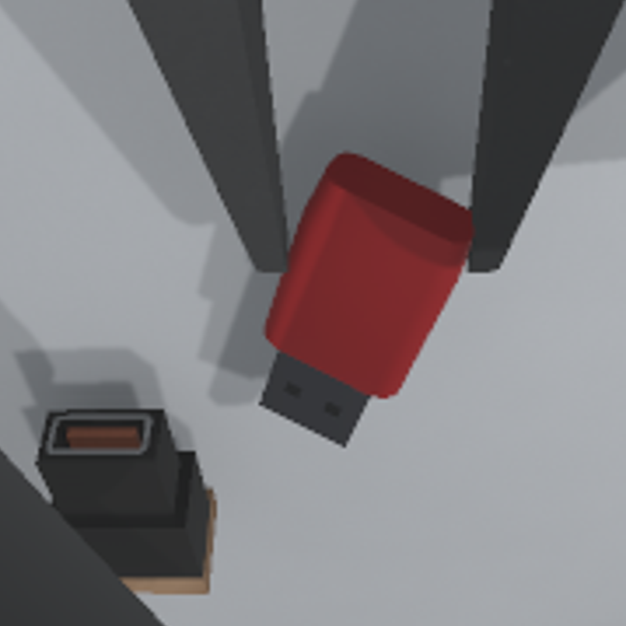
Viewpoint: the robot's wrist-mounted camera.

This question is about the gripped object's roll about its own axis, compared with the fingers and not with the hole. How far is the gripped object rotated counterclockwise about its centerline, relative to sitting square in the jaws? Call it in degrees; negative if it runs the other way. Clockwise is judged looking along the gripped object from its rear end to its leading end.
-21
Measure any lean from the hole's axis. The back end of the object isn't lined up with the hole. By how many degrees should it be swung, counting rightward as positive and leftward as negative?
-17°
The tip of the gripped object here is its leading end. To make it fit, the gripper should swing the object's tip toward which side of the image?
Right
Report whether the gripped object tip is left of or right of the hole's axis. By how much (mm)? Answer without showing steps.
27 mm right
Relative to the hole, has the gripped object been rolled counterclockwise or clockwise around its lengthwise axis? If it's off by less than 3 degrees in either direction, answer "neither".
clockwise
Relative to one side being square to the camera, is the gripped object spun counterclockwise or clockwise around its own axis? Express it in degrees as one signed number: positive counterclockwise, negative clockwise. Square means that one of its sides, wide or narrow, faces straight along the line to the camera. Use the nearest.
-5
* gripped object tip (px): (307, 415)
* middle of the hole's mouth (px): (98, 434)
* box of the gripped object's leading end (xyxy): [257, 382, 356, 449]
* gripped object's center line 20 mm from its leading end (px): (353, 308)
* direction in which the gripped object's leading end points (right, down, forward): [-0.31, 0.55, 0.78]
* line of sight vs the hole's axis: 40 degrees
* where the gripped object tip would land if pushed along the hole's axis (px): (309, 429)
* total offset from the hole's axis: 28 mm
